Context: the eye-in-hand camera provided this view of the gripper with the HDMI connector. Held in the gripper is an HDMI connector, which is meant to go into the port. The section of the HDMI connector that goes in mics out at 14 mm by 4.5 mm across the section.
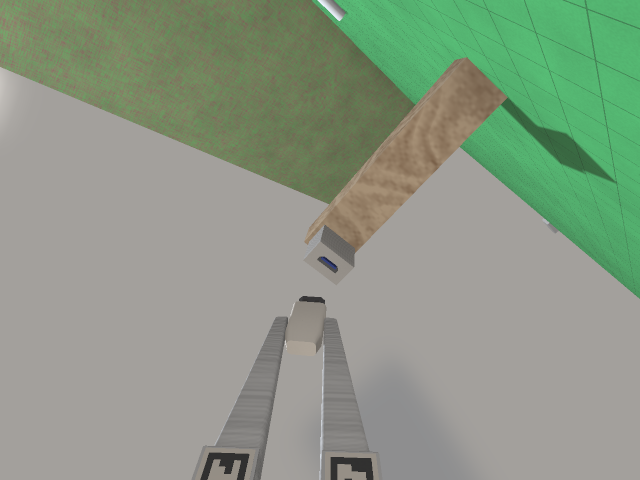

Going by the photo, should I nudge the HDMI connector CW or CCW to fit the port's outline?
Nudge it 38° CW.

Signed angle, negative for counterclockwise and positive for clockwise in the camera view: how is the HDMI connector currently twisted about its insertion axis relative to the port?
-38°

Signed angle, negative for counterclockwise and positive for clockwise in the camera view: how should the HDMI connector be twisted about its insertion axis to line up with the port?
38°

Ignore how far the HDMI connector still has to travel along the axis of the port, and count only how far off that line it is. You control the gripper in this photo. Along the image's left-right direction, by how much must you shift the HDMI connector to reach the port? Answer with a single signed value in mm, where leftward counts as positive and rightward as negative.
-5.1 mm

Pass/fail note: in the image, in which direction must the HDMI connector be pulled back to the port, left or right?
Right

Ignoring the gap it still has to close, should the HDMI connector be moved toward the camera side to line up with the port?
Yes

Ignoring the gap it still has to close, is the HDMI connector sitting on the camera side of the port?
No

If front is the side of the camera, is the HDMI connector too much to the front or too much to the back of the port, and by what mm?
Too much to the back, 9.0 mm.
